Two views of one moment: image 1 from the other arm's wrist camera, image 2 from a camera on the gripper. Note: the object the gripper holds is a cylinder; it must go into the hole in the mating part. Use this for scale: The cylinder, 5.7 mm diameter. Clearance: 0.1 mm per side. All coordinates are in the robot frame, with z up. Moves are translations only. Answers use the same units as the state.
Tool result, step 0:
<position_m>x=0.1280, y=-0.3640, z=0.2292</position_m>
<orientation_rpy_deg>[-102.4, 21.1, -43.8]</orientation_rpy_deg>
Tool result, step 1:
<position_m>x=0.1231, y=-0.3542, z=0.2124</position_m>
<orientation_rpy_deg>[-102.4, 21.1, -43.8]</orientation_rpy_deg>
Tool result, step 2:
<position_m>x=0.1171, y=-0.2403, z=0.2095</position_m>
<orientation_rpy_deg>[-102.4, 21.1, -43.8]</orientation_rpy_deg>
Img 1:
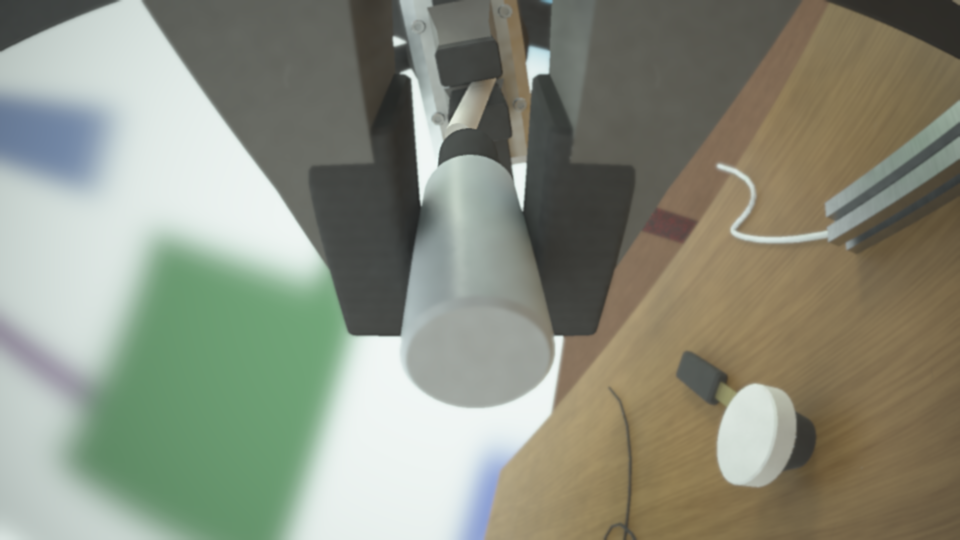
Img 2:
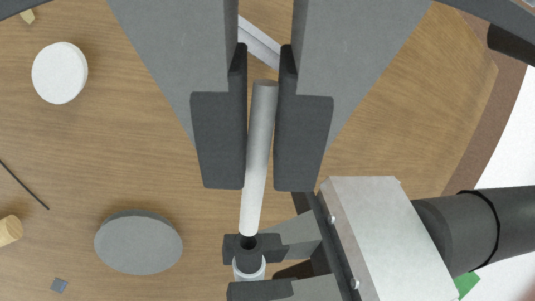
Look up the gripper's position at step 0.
x=0.1280, y=-0.3640, z=0.2292
